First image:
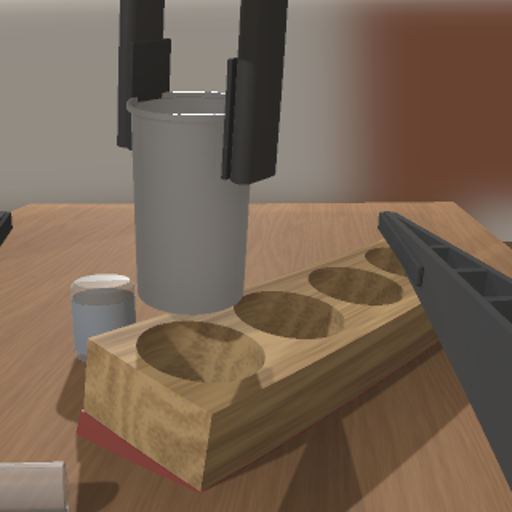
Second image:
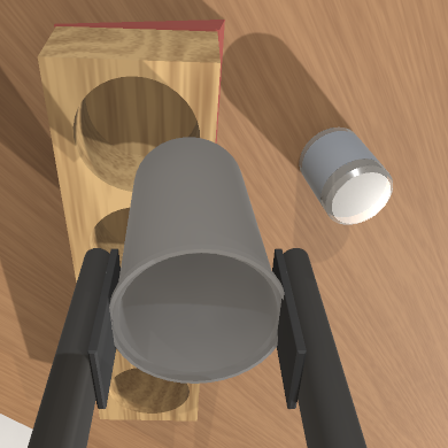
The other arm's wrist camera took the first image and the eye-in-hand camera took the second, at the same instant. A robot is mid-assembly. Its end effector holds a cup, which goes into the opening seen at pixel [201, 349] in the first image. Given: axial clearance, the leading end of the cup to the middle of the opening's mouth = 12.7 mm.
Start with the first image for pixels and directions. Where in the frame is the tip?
[190, 290]
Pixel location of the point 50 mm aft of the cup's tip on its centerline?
[192, 160]
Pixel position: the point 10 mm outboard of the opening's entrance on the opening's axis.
[204, 324]
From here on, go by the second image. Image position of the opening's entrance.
[137, 139]
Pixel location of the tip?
[188, 189]
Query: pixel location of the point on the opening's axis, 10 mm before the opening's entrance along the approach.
[134, 153]
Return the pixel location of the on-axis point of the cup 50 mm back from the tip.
[195, 273]
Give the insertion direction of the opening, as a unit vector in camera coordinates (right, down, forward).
[0.00, -0.68, 0.73]
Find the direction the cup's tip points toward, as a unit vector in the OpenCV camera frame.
[-0.05, -0.61, 0.79]
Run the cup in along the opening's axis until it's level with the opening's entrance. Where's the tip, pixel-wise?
[189, 170]
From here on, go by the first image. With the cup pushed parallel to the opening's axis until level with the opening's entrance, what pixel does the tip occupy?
[186, 321]
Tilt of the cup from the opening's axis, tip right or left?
right
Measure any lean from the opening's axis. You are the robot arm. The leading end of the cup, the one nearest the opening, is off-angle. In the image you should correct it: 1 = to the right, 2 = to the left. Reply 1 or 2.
2
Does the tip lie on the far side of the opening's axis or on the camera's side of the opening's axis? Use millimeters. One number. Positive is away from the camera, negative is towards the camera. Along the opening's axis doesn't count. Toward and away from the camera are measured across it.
22
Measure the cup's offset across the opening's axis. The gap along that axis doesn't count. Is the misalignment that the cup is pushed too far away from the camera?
Yes
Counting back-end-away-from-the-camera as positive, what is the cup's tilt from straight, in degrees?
-3 degrees
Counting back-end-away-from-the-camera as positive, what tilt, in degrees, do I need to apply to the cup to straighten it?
3 degrees
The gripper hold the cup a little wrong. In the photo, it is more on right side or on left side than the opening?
Left side
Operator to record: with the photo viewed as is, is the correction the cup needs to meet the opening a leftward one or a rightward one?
Rightward
